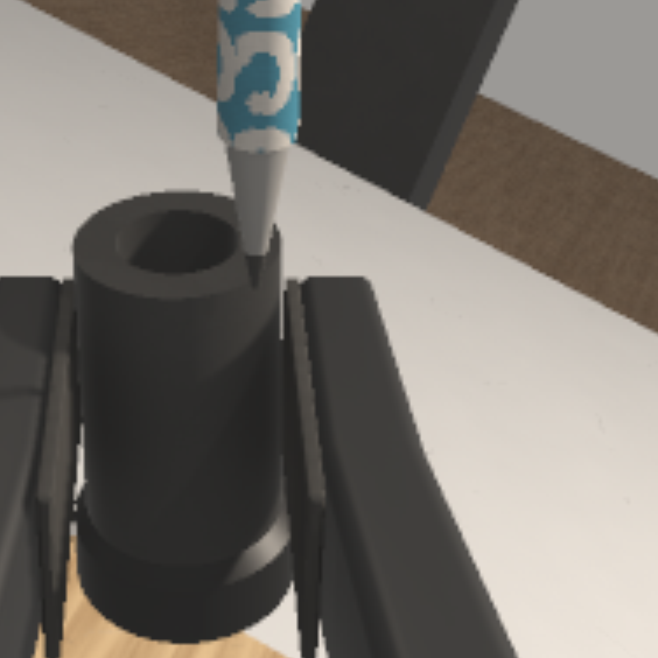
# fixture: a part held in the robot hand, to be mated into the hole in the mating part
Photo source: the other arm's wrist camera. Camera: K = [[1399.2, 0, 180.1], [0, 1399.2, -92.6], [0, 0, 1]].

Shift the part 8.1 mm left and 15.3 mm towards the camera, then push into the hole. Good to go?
Not yet. That move goes the wrong way. Move the part 8.1 mm left and 15.3 mm away from the camera. Then guide it straight in.
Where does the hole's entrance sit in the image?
(176, 240)
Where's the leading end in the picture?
(255, 287)
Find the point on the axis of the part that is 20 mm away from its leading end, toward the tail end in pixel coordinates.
(258, 106)
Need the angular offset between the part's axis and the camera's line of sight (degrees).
56°
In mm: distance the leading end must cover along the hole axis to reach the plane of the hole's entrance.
3.5 mm
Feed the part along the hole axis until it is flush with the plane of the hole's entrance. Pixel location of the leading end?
(255, 317)
